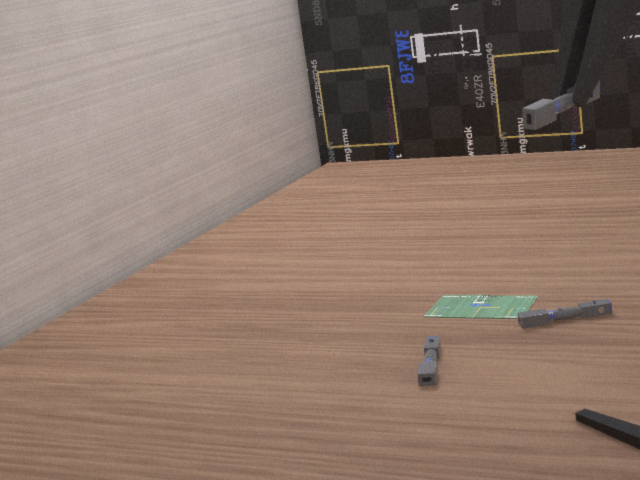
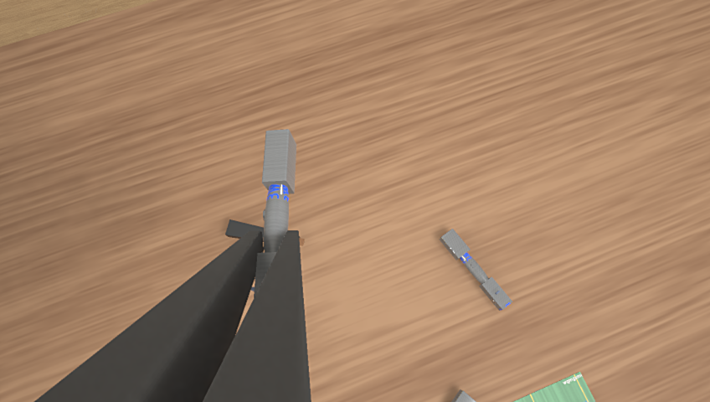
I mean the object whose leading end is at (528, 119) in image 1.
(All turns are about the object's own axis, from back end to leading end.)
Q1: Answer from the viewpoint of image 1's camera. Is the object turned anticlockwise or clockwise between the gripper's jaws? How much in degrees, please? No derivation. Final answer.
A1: 6.2° clockwise
